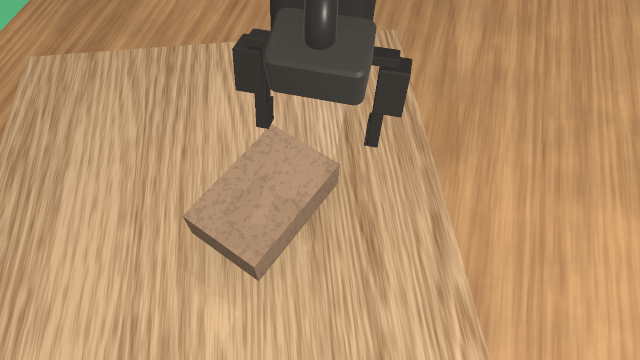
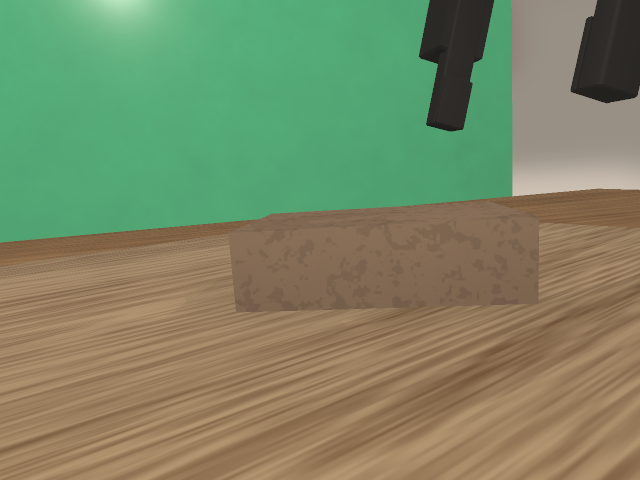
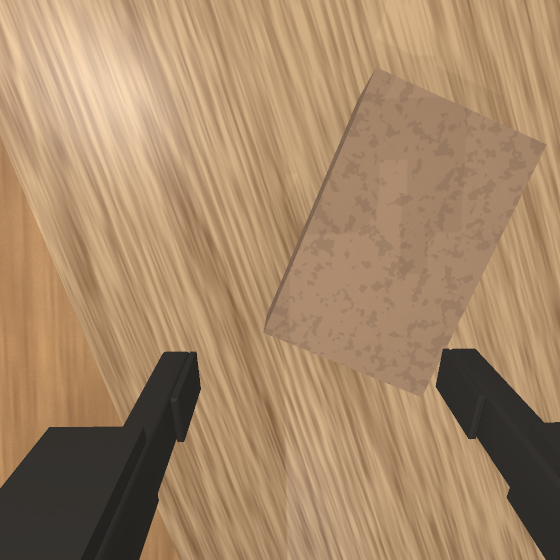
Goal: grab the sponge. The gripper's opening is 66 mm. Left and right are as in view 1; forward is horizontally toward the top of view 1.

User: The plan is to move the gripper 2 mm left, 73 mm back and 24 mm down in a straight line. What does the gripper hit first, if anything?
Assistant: Nothing
